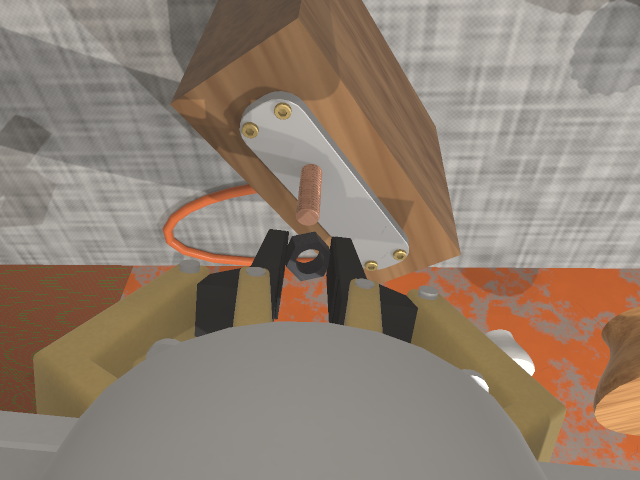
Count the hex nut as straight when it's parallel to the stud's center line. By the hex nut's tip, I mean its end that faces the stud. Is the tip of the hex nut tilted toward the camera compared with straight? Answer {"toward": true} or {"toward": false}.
{"toward": false}
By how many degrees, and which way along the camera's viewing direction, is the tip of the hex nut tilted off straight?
18° away from the camera
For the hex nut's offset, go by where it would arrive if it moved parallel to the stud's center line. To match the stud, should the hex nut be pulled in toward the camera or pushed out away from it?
Pulled in
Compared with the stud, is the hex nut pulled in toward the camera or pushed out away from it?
Pushed out
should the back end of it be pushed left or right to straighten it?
left
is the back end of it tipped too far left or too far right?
right
